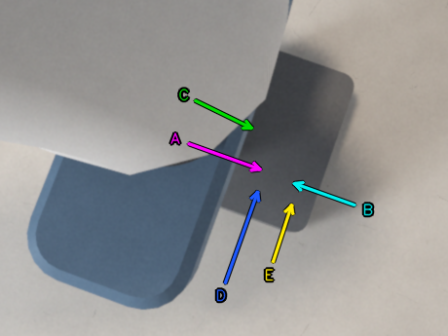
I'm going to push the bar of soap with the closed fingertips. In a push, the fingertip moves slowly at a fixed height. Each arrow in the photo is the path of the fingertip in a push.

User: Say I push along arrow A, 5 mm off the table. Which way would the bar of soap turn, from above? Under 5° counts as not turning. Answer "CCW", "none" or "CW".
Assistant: CCW
